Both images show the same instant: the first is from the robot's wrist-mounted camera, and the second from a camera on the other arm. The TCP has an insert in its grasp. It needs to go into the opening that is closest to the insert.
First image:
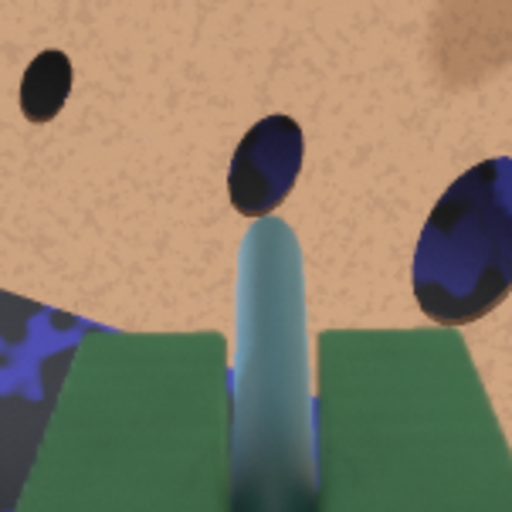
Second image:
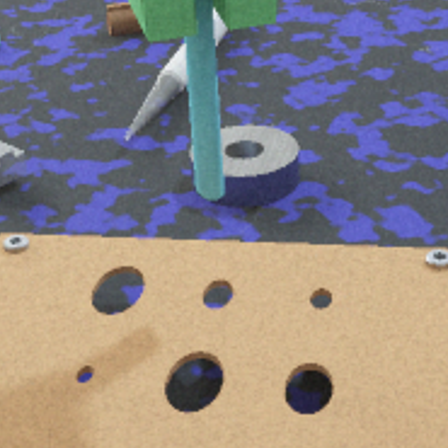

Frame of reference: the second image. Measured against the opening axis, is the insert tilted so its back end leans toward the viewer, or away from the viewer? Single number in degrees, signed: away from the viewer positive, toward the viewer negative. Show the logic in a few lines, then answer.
If it were straight, the insert would be seen about 61° from end-on
It's seen about 61° from end-on
Its back end leans 61 - 61 = 0°
=> 0

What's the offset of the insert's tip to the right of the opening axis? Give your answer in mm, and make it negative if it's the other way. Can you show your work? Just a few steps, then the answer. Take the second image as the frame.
Tip at (209, 188), opening at (217, 294)
Gap along the axis ≈ 25.1 mm
Pushed straight in, it lands at (217, 297)
Its miss has a component of 0.4 px to the left
Scale that way ≈ 4.99 px/mm
Offset = 0.4 / 4.99 = 0.1 mm
=> -0.1

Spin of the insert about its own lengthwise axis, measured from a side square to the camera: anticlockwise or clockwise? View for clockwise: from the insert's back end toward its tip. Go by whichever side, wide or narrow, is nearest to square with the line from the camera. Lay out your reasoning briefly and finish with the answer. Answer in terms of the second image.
Across its tip, its midline runs from (196, 190) to (223, 185)
Square to the camera, that would run from (196, 189) to (223, 187)
So it's rolled about 11° anticlockwise
=> anticlockwise

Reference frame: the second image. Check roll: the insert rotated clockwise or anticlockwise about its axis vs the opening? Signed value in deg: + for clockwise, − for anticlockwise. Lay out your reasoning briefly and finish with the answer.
Across its tip, its midline runs from (196, 190) to (223, 185)
Matched to the opening, that would run from (196, 187) to (223, 188)
So it's rolled about 22° anticlockwise
=> -22

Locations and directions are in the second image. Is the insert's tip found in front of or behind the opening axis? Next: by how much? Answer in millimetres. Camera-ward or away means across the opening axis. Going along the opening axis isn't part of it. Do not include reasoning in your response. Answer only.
1.0 mm in front

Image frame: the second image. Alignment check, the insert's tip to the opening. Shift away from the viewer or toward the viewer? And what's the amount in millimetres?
1.0 mm away
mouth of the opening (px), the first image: (265, 166)
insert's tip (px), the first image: (270, 270)
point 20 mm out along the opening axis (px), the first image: (266, 255)
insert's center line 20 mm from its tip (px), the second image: (203, 92)
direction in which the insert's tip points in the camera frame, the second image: [0.08, 0.86, 0.50]
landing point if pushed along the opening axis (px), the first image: (268, 156)
